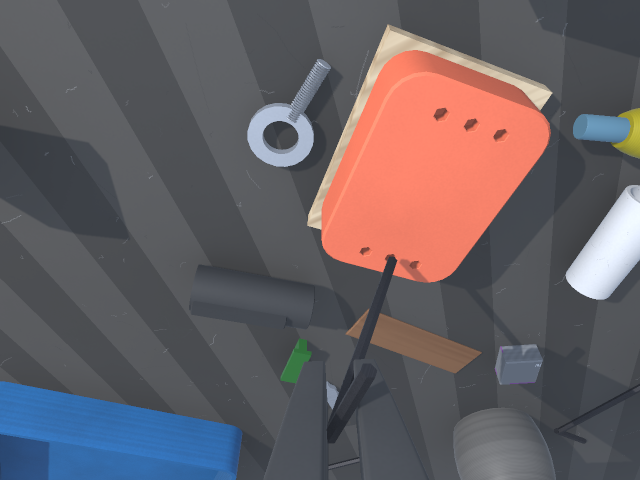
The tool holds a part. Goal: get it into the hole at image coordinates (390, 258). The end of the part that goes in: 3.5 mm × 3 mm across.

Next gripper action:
Tilt the part's rear end 17 deg right and 11 deg farther from the camera, pivoting on its tip. Twist it 3 deg clockwise, as seen from its rear end. Move the part 3.6 mm farther from the camera. Then guide it straight in.

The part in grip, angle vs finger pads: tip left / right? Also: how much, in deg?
19 deg right
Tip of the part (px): [392, 260]
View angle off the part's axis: 36 deg
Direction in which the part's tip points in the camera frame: [0.32, -0.52, 0.79]
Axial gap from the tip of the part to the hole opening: 4.6 mm
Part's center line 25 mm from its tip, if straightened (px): [402, 317]
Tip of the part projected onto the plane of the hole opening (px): [390, 250]
